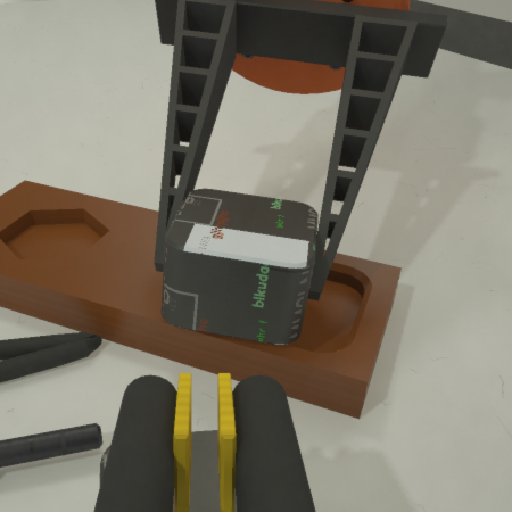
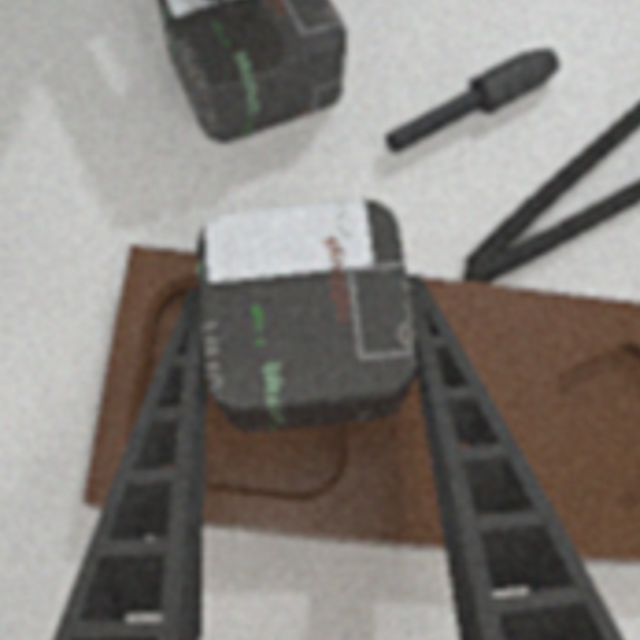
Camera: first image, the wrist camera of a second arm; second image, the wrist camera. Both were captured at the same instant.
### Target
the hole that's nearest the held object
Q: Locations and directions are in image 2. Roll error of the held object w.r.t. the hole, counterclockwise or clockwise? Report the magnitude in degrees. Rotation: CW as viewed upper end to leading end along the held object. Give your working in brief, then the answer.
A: Across its leading end, its midline runs from (220, 345) to (395, 327)
Matched to the hole, that would run from (220, 327) to (395, 345)
So it's rolled about 12° counterclockwise
=> counterclockwise, 12 degrees
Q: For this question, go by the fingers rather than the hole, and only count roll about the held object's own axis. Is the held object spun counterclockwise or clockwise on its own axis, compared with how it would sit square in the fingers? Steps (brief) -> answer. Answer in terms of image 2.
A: Across its leading end, its midline runs from (220, 345) to (395, 327)
Square in the fingers, that would run from (219, 342) to (395, 330)
So it's rolled about 2° counterclockwise
=> counterclockwise
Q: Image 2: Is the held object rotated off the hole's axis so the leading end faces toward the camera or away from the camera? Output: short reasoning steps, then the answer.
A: If it were straight, the held object would be seen about 18° from end-on
It's seen about 15° from end-on
Its upper end leans 18 - 15 = 3° toward the camera, so its leading end points away from the camera
=> away
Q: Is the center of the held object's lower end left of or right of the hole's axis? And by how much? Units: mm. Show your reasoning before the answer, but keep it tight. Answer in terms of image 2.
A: Leading end at (307, 336), hole at (244, 383)
Gap along the axis ≈ 1.6 mm
Pushed straight in, it lands at (307, 338)
Its miss has a component of 65.9 px right
Scale that way ≈ 4.54 px/mm
Offset = 65.9 / 4.54 = 14.5 mm
=> right, 14.5 mm
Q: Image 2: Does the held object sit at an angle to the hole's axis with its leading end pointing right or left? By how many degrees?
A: right, 2 degrees
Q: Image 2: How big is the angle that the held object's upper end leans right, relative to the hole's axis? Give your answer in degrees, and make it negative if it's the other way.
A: -2
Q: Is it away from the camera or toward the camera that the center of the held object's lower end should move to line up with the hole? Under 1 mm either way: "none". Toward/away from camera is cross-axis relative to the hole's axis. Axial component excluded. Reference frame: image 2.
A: toward
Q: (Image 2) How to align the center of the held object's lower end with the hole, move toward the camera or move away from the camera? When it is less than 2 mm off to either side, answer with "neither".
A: toward
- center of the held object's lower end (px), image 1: (236, 298)
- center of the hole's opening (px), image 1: (286, 292)
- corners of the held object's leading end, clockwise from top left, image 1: (187, 258), (303, 276), (296, 348), (159, 324)
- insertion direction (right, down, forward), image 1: [-0.03, 0.84, 0.54]
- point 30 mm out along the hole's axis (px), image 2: (236, 341)
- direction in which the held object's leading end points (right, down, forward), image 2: [0.03, 0.30, 0.95]
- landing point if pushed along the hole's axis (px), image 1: (236, 303)
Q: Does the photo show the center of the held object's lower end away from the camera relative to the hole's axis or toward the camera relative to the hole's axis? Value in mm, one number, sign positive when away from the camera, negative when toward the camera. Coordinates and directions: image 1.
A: -8.1
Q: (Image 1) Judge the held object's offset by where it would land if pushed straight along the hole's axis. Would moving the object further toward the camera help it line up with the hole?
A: No
